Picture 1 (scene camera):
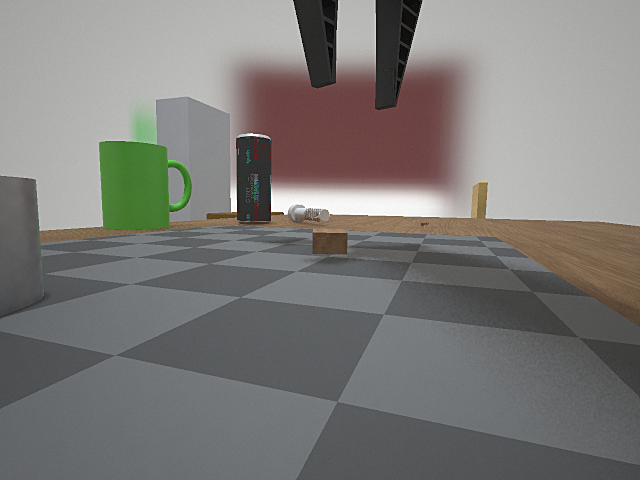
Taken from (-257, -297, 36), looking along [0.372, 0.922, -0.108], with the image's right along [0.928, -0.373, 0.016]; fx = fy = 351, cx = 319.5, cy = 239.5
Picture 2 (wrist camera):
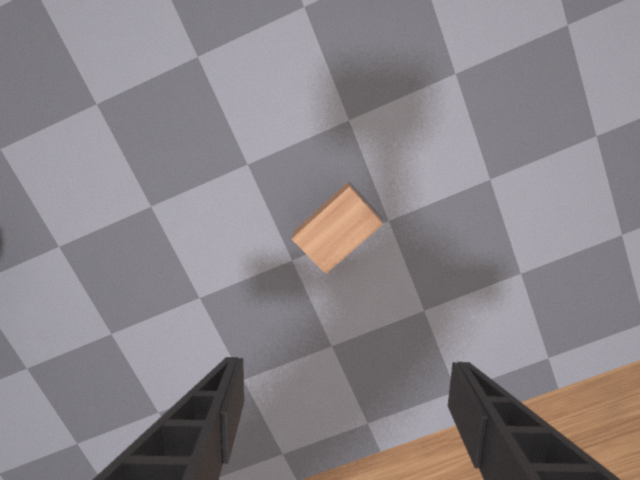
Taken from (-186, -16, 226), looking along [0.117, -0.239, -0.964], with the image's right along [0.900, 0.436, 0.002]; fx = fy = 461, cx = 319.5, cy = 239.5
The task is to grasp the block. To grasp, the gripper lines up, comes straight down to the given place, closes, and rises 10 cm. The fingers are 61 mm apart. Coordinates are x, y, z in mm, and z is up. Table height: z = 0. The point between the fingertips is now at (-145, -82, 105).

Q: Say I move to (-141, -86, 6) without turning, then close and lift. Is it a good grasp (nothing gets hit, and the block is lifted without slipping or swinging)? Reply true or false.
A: false

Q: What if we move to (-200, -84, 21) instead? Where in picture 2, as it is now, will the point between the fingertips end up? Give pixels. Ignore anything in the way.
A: (226, 236)

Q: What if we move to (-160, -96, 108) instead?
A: (280, 406)
